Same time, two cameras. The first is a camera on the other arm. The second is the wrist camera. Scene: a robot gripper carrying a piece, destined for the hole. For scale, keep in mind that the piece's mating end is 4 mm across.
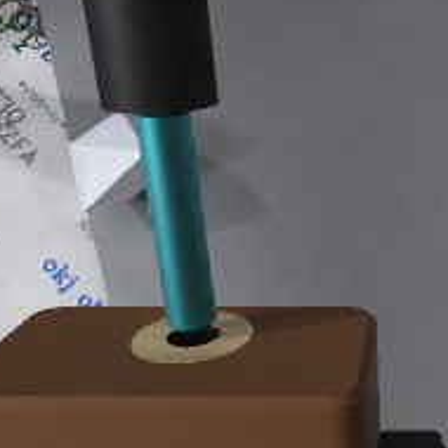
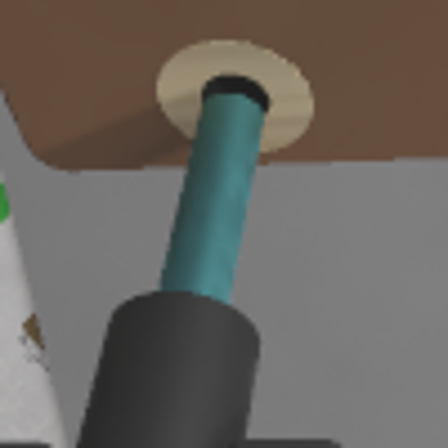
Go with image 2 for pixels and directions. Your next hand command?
It's lined up and straight, so slide it straight in.
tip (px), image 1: (193,326)
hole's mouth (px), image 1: (193,335)
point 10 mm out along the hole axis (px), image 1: (176,220)
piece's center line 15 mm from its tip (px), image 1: (167,145)
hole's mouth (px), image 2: (235,99)
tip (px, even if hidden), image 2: (233,109)
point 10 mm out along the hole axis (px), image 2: (210,216)
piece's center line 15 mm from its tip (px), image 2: (194,294)
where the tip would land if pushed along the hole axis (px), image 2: (235,100)
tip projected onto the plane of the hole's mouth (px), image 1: (194,335)
